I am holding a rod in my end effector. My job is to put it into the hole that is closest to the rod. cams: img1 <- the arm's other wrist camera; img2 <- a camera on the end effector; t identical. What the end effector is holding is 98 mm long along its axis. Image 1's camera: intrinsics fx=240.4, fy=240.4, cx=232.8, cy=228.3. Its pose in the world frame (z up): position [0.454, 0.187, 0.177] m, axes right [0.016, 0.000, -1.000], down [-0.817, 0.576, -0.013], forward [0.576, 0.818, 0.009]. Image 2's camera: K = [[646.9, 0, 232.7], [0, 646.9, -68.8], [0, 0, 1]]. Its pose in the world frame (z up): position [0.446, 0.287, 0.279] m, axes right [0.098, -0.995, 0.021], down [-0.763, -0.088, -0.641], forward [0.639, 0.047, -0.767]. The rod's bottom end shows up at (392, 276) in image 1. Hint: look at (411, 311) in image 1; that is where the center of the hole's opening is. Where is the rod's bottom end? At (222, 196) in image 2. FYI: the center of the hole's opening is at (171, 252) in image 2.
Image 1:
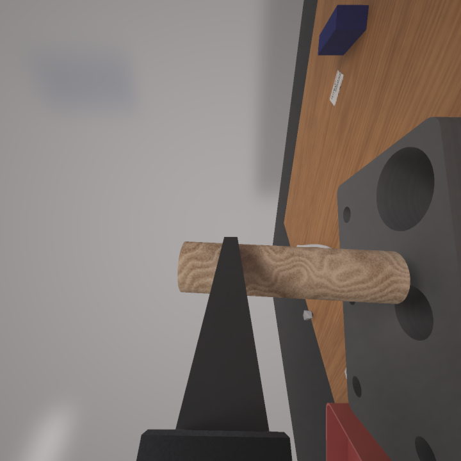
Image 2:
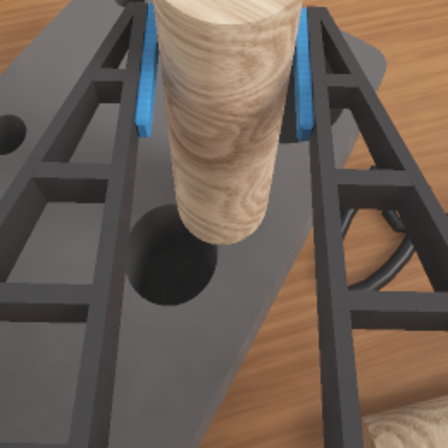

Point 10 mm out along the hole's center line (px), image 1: (390, 311)
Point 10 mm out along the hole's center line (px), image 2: (168, 242)
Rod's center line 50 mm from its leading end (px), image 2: (224, 106)
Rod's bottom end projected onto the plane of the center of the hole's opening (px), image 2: (221, 209)
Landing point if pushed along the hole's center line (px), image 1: (417, 277)
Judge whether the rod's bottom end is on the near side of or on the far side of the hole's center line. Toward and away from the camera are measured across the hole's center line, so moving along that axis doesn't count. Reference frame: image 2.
Far side
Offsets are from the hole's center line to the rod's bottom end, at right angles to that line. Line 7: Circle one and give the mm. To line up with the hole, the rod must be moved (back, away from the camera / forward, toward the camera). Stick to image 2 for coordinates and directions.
Forward, toward the camera, 9.4 mm
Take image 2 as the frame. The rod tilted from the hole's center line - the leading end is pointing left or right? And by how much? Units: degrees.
0°
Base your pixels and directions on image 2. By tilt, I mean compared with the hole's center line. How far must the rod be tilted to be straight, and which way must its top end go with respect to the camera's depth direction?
2 degrees, top end toward the camera
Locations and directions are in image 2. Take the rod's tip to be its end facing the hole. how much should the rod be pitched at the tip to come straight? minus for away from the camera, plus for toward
-2°
